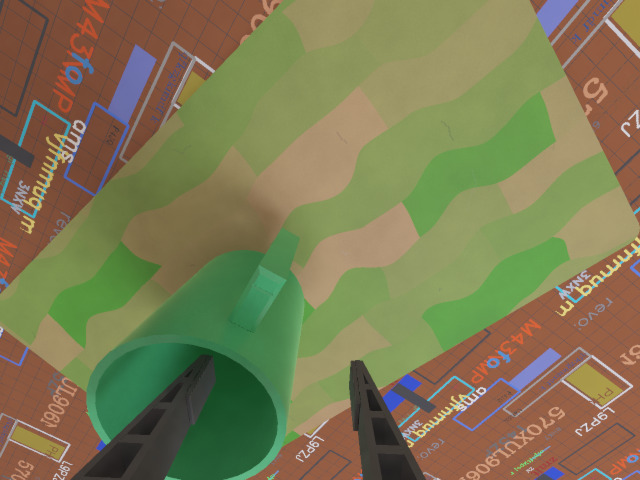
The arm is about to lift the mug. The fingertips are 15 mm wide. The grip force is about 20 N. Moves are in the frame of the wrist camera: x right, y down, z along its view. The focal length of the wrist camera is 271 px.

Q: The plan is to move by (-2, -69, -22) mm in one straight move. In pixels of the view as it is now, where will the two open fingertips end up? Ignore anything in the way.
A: (188, 221) and (349, 226)

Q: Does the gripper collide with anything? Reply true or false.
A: true

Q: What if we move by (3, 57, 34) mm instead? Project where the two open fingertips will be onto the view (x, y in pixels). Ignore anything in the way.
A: (241, 434) and (348, 438)

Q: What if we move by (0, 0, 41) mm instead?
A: (239, 337) and (342, 341)

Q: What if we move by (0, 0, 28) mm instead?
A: (233, 345) and (344, 349)

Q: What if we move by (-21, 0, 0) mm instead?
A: (171, 367) and (305, 373)

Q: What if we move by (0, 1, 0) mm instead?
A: (214, 370) and (349, 375)

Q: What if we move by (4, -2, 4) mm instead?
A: (225, 360) and (356, 365)

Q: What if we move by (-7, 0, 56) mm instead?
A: (235, 329) and (329, 332)
